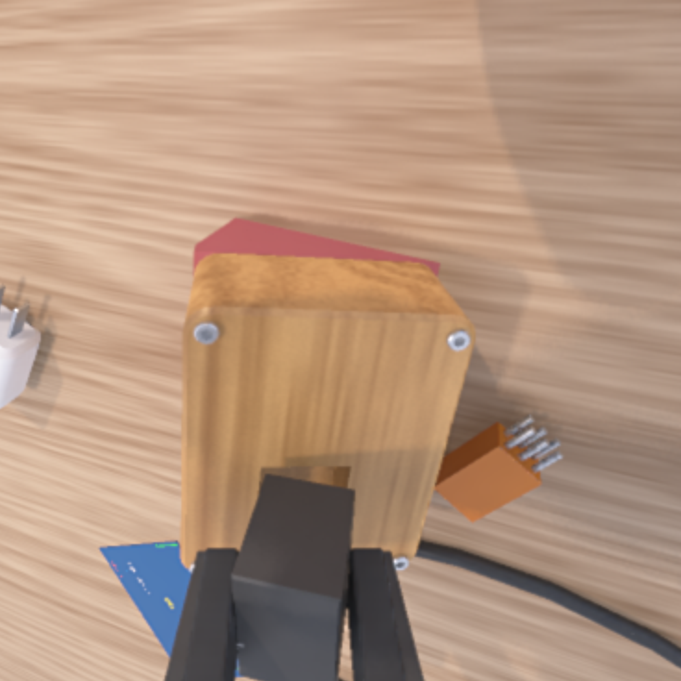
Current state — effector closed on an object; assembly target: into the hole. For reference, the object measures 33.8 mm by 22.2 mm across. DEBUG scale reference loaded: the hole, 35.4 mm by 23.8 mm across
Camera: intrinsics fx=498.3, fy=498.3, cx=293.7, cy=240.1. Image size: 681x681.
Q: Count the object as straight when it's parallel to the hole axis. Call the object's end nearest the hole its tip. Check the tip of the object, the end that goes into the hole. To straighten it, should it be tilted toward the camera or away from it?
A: Toward the camera

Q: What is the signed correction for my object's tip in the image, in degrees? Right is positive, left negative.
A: -18°

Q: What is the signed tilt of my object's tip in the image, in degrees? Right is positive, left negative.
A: 18°

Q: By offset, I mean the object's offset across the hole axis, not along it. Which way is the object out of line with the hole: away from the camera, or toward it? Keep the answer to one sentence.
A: It is out of line toward the camera.

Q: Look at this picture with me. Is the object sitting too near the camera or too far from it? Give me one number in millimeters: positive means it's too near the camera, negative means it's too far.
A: +4 mm

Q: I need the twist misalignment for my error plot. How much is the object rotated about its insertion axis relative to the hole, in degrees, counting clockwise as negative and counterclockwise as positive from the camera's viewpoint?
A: 5°

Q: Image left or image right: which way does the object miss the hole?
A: Image right

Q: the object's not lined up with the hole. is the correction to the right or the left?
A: to the left
